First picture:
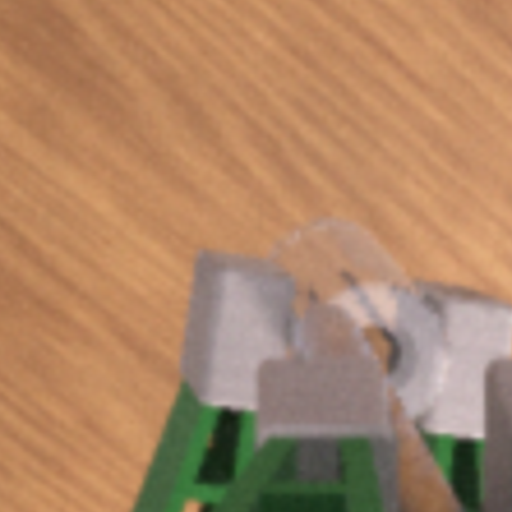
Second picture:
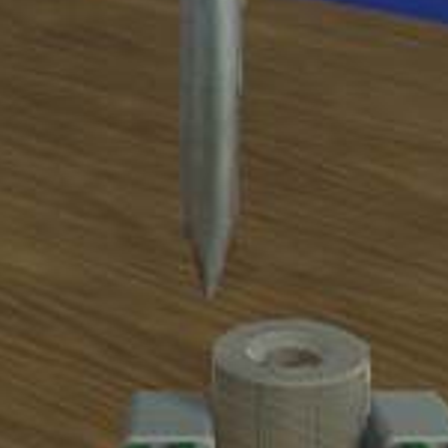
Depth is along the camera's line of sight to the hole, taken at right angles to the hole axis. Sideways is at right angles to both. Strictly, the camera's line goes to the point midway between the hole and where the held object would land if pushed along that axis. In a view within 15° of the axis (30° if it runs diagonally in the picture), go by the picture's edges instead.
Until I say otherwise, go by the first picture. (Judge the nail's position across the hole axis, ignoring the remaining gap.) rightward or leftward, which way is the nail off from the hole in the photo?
leftward

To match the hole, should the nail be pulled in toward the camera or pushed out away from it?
Pushed out

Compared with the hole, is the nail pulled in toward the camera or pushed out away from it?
Pulled in

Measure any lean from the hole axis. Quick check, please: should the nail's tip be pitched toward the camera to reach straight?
No

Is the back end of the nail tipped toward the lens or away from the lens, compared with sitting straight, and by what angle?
Away from the lens, 2.1°
